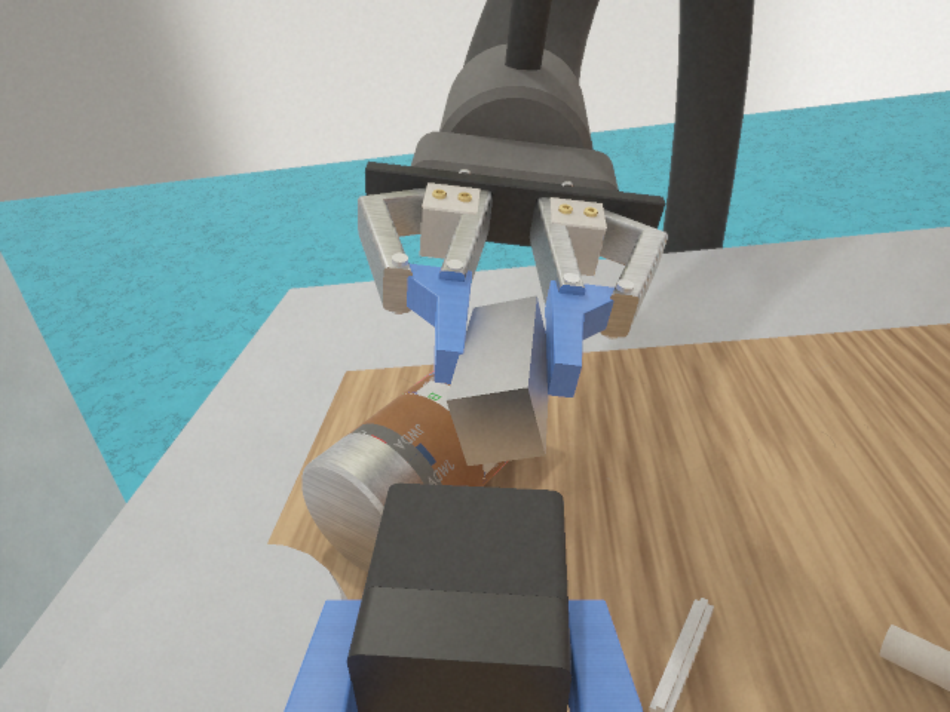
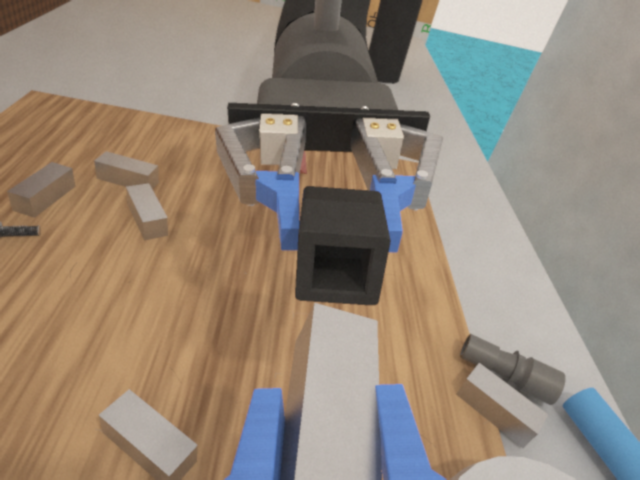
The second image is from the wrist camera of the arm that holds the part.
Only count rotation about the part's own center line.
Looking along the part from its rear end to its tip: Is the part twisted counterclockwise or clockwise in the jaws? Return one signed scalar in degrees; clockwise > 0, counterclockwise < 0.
+21
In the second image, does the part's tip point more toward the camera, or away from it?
Away
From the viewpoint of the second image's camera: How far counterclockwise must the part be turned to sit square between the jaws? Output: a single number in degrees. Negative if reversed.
+21
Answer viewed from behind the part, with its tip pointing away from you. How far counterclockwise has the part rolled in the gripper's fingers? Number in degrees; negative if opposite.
-21
